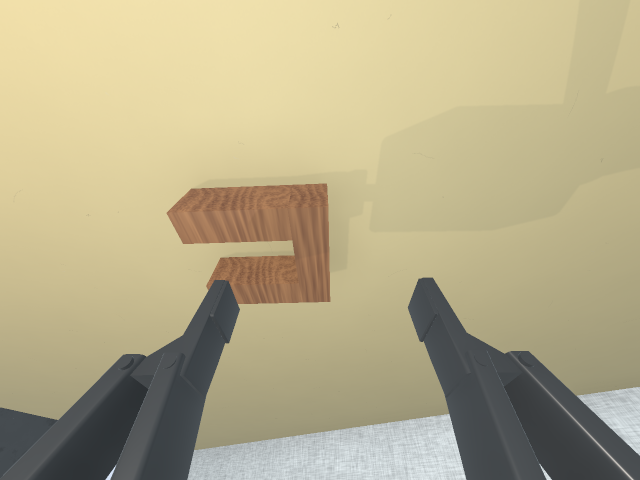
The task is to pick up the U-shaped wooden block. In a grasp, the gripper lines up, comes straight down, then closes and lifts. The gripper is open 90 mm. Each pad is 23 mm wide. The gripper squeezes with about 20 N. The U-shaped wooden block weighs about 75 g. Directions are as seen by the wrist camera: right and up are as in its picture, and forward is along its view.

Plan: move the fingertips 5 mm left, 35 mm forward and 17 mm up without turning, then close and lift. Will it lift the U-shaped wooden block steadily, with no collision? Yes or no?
Yes

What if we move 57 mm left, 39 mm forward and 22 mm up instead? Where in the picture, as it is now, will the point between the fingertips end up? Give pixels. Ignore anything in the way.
(238, 248)

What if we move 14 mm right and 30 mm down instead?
(351, 353)

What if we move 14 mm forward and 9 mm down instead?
(322, 304)
